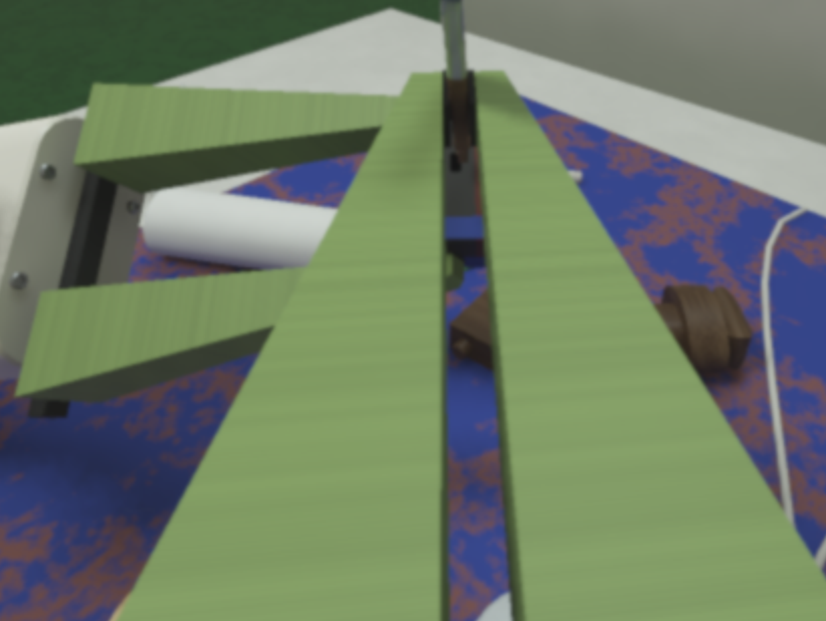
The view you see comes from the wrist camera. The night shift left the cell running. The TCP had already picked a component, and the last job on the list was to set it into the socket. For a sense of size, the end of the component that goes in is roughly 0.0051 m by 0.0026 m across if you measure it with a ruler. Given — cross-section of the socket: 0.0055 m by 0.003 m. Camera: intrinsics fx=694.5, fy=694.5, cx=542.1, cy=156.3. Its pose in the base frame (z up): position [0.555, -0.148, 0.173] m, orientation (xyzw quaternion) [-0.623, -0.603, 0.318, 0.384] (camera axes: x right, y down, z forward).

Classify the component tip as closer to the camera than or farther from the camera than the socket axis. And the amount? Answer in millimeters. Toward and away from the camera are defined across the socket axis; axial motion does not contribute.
0.8 mm closer
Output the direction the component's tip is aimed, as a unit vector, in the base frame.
[-0.53, 0.03, -0.85]
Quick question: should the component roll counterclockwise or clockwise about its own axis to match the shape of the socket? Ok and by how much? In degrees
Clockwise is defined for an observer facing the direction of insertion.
Hard to tell from this view: somewhere between 26° clockwise and 2° counterclockwise. I'd look again from closer, or from another side.
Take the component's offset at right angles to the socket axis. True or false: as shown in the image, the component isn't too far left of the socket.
True
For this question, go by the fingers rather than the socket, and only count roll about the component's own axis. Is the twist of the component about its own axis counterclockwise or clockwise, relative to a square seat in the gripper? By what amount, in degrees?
Can't tell exactly from this view: probably between 19° clockwise and 9° counterclockwise. A closer look or another angle would help.
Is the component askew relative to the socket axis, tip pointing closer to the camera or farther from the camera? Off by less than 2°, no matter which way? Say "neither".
Closer
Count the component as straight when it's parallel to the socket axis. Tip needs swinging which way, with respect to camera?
Away from the camera.
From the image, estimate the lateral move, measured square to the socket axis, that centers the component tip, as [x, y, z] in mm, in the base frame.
[-0.5, -2.0, 0.4]
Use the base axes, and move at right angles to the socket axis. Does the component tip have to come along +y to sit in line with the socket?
No
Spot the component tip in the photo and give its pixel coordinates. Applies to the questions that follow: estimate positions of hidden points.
[463, 154]
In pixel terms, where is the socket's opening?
[455, 162]
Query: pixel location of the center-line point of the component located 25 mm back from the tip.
[459, 104]
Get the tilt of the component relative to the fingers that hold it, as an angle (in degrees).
62
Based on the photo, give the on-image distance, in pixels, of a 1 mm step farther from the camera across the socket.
3.4
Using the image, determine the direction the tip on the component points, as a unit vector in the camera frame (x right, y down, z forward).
[-0.07, 0.46, 0.88]
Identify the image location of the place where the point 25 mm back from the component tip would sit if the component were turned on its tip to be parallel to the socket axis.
[462, 110]
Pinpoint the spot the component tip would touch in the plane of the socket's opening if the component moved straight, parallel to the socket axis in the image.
[463, 164]
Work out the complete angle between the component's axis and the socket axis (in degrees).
4
